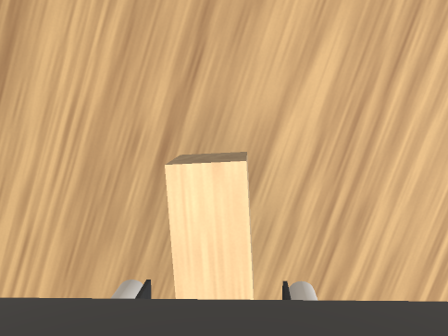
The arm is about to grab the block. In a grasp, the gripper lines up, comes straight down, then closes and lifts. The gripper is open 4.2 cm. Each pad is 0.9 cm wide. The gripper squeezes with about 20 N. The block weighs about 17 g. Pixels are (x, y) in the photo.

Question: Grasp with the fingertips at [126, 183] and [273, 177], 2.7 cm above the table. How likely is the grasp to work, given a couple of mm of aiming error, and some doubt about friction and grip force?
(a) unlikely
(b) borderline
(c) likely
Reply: b
